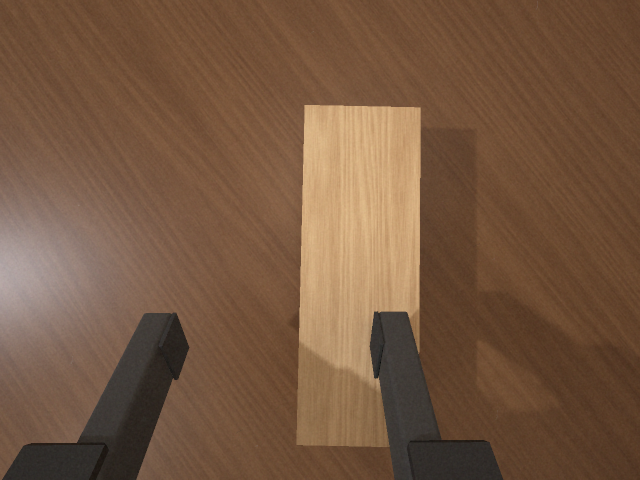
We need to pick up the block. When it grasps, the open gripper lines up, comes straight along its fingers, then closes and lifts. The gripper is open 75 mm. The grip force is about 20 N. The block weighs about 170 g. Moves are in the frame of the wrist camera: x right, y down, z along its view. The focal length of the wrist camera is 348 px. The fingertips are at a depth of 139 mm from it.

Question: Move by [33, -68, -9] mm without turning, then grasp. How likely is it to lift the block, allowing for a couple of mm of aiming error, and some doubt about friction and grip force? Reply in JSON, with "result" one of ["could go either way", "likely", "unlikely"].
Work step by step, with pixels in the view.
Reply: Open fingertips: [261, 153] and [462, 152]
Their height above the table: 65 mm
Way in: clear.
Between the pads: nothing. They close 28 mm short of it.
Answer: {"result": "unlikely"}
